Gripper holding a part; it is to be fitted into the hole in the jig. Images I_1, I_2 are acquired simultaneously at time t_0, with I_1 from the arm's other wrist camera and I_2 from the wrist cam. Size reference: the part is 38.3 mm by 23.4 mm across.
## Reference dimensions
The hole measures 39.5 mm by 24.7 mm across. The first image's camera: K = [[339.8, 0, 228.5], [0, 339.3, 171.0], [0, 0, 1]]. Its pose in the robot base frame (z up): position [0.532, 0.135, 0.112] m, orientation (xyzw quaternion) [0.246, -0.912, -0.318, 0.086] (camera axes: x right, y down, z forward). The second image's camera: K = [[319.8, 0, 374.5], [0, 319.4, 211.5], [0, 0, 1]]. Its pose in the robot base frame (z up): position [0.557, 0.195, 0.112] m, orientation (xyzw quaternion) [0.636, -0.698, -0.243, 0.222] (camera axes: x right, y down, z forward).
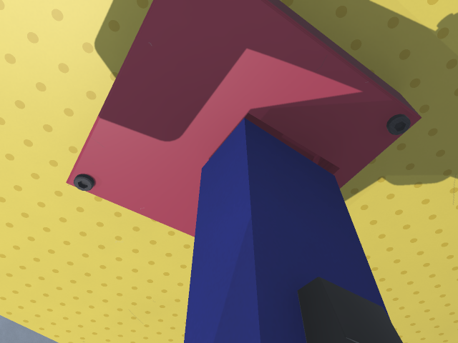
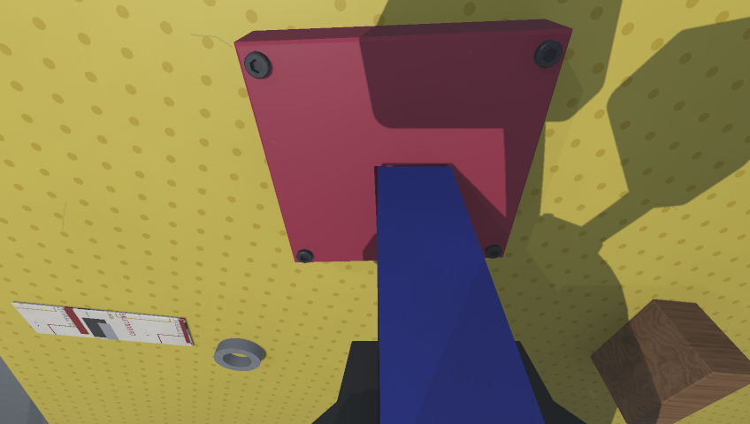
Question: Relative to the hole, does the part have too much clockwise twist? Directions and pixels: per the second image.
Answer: Yes.

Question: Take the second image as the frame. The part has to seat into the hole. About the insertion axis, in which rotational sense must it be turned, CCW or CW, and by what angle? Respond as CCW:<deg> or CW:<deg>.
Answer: CCW:2

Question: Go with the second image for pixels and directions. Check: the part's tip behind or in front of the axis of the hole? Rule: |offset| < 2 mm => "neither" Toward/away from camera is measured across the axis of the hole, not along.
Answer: in front
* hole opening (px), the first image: [273, 166]
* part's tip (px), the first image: [268, 171]
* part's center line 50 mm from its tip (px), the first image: [289, 313]
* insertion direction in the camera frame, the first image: [0.00, -0.62, 0.78]
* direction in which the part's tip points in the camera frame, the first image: [0.00, -0.62, 0.78]
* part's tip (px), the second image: [410, 213]
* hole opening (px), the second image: [408, 211]
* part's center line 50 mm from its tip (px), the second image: [428, 346]
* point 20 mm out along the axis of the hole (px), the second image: [414, 249]
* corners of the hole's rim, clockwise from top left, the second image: [373, 166], [447, 163], [437, 247], [377, 249]
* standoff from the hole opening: 5 mm
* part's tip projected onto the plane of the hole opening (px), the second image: [409, 205]
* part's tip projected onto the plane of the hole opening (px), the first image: [267, 163]

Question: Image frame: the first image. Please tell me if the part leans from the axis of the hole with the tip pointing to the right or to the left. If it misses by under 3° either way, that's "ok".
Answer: ok
